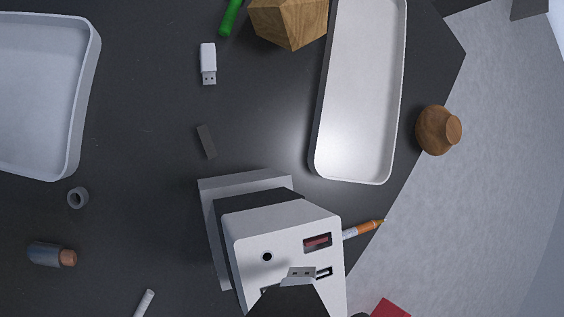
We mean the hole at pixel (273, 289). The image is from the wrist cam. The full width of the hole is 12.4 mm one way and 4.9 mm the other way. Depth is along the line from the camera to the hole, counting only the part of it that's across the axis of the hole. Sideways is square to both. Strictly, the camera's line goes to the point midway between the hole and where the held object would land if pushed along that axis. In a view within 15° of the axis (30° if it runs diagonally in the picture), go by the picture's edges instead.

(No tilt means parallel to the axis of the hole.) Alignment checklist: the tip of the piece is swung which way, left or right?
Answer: right
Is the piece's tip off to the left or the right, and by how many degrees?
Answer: The right, 29°
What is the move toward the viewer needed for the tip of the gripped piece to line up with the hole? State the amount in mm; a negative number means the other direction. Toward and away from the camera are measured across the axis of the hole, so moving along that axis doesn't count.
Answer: -4.7
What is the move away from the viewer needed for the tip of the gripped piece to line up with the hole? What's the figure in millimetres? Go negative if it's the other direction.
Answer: 4.7
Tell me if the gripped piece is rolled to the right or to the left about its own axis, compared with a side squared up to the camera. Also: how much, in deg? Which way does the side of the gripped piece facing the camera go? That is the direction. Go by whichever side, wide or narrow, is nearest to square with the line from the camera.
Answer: left, 17 degrees
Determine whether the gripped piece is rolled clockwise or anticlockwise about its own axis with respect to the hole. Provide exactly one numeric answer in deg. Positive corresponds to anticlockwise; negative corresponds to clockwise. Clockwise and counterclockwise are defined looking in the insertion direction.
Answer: 0
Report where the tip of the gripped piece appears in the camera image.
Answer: (303,270)
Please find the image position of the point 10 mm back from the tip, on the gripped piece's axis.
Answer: (300,283)
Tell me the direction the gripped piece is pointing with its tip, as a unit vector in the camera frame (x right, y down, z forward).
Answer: [0.13, -0.13, 0.98]
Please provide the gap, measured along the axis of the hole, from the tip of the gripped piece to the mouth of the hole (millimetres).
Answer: 9.3 mm
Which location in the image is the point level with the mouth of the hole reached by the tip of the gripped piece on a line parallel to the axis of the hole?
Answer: (295,262)
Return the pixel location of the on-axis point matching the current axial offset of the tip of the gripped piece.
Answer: (279,298)
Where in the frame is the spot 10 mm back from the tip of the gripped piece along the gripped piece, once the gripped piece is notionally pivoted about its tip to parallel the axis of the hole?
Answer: (312,280)
